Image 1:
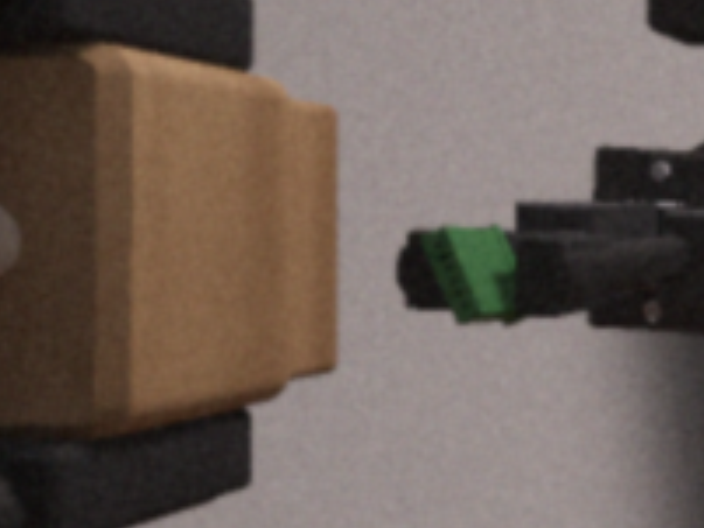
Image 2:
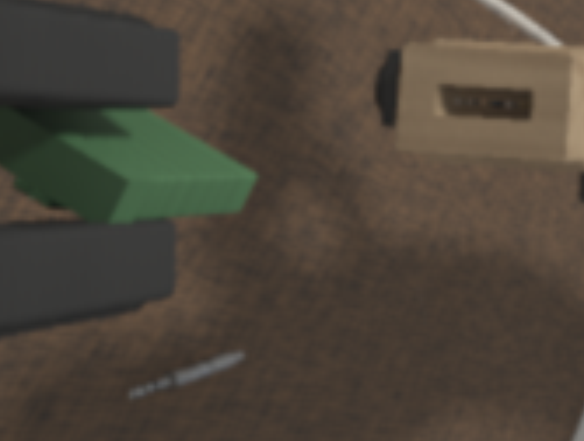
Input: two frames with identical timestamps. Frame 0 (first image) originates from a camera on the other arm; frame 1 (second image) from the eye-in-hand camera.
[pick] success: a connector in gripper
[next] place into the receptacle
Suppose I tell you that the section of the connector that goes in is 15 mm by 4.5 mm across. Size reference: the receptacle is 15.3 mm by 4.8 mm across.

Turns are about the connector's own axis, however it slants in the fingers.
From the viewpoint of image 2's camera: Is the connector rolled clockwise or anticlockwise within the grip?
Clockwise
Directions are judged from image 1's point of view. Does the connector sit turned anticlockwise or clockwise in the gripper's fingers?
Anticlockwise
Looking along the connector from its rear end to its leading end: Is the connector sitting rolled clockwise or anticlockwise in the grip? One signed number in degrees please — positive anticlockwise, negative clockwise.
-28
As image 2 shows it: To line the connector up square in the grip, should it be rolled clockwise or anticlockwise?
Anticlockwise
